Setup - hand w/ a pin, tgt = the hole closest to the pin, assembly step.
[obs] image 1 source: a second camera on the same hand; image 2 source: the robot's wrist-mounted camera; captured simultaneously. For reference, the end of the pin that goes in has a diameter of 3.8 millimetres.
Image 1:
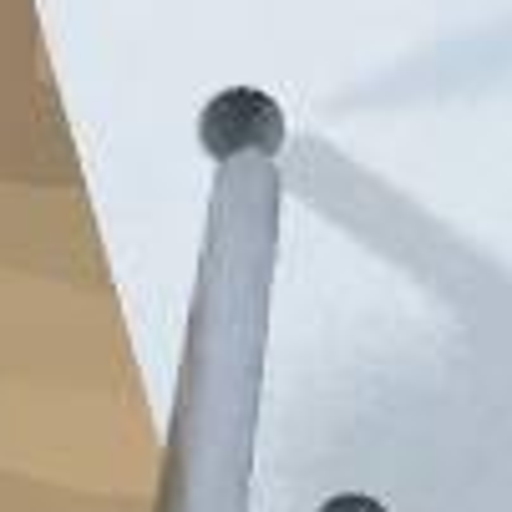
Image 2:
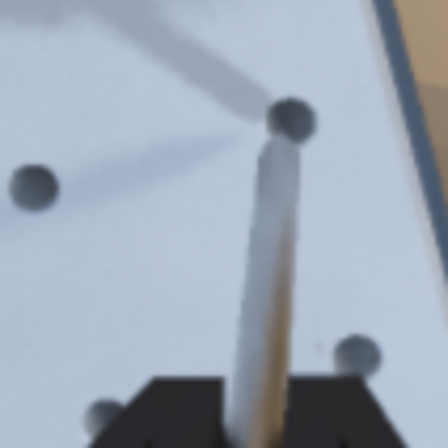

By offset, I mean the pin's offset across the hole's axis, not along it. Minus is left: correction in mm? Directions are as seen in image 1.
-1 mm

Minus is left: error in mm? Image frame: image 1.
1 mm
